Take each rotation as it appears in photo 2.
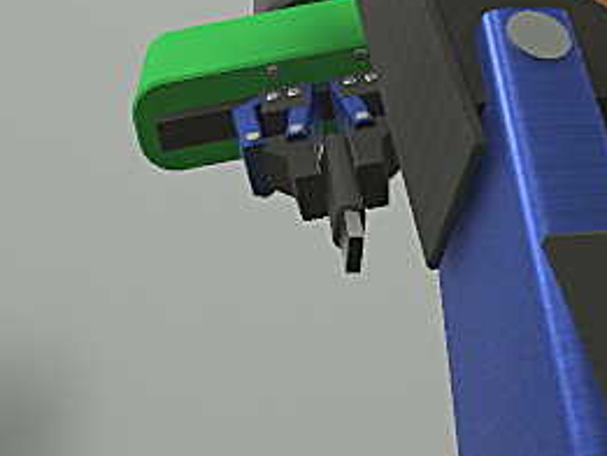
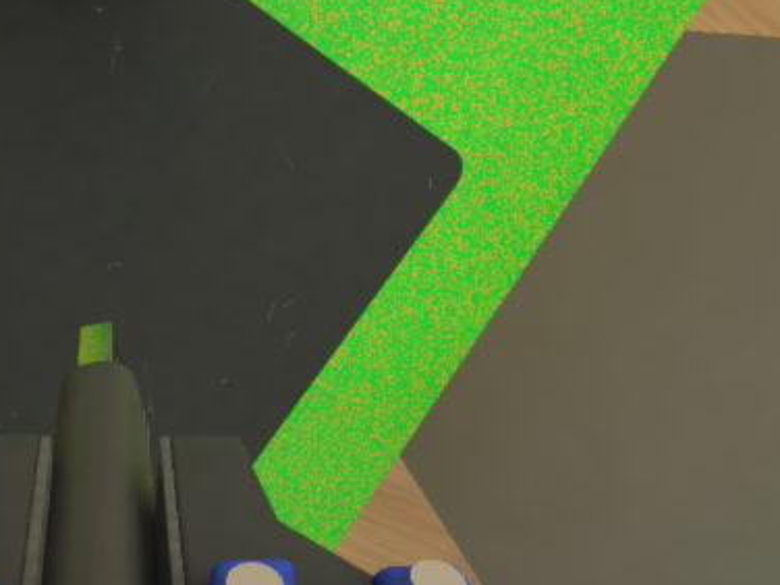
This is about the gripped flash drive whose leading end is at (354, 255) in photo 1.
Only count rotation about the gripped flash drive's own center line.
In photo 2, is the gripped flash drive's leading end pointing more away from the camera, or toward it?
away

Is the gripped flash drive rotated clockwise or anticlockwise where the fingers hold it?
anticlockwise
